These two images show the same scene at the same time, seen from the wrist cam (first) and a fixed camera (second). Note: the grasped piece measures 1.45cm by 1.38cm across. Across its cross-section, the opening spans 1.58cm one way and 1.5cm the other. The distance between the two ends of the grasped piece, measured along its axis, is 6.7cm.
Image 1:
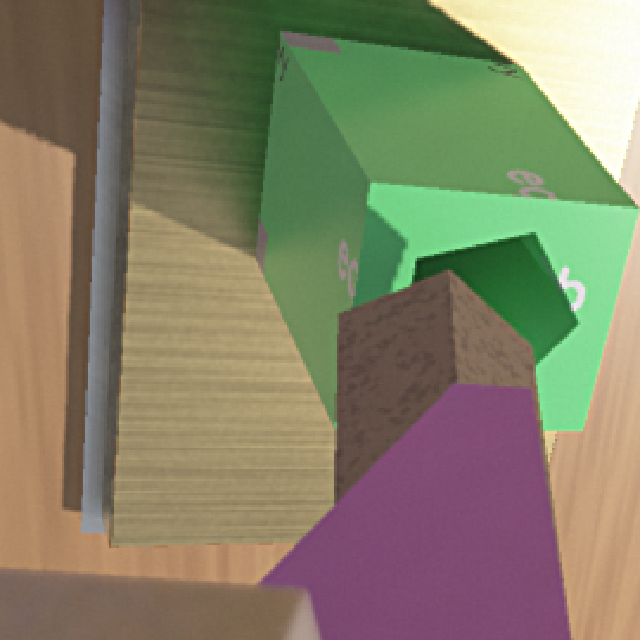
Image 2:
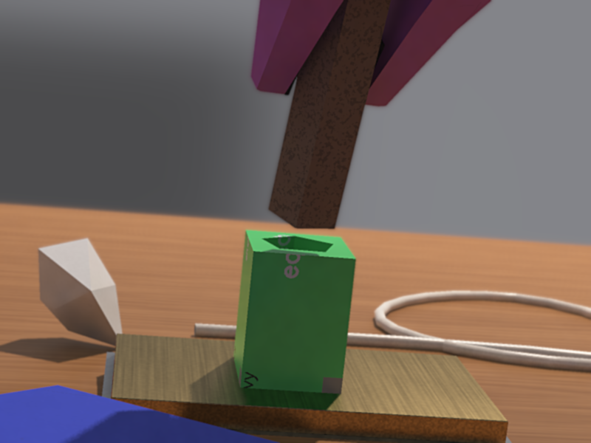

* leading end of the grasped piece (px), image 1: [431, 356]
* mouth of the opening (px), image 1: [486, 318]
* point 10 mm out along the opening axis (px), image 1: [527, 383]
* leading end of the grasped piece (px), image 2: [303, 215]
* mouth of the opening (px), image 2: [299, 243]
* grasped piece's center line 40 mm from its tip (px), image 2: [346, 31]
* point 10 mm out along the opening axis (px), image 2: [303, 197]
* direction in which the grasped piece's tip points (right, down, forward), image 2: [-0.20, 0.89, 0.40]
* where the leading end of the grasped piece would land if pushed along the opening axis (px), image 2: [300, 250]
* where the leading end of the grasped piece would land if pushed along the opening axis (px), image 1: [404, 307]
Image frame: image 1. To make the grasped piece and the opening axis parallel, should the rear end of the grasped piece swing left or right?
right
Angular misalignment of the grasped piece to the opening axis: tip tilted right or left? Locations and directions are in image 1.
right
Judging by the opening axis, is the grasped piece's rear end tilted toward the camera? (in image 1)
yes
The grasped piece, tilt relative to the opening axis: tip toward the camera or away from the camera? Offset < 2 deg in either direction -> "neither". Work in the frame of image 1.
away
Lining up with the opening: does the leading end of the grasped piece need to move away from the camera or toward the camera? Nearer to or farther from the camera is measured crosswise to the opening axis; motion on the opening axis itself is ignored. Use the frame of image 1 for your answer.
away
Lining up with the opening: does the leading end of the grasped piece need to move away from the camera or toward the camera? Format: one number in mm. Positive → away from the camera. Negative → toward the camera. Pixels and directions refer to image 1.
4.6
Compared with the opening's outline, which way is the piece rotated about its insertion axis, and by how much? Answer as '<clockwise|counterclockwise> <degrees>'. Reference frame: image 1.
counterclockwise 19
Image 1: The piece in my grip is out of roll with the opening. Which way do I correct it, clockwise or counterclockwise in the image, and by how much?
Clockwise, by 19°.
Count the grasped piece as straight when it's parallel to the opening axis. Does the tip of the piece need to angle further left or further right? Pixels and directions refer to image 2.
Further right
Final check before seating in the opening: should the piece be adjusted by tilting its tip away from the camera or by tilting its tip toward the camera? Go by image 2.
It should be adjusted by tilting its tip 14° toward the camera.
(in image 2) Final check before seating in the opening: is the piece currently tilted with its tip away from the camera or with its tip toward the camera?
It is tilted with its tip 14° away from the camera.
